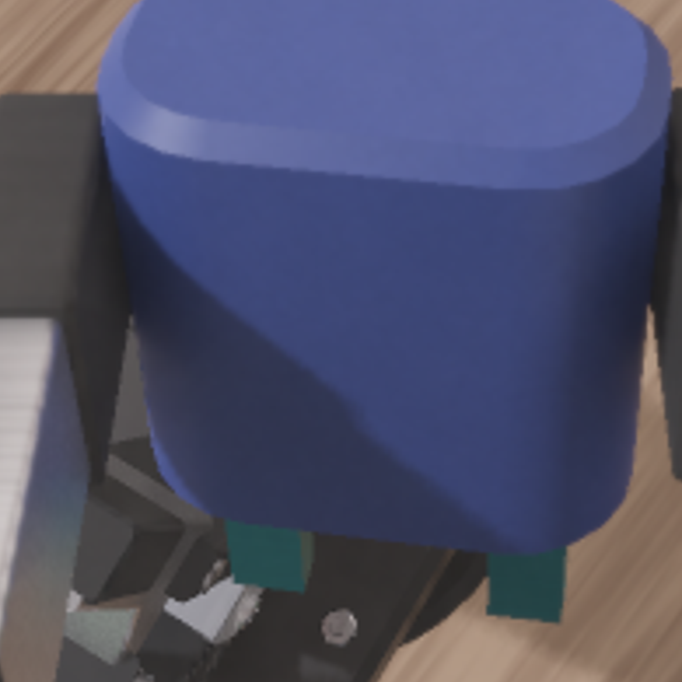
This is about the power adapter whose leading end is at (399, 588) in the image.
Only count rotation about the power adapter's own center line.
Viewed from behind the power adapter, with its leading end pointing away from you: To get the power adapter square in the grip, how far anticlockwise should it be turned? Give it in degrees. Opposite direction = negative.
9
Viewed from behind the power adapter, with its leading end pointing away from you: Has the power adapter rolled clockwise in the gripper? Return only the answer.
yes
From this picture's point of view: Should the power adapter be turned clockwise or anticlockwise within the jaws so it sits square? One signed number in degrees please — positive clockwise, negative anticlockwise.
-9
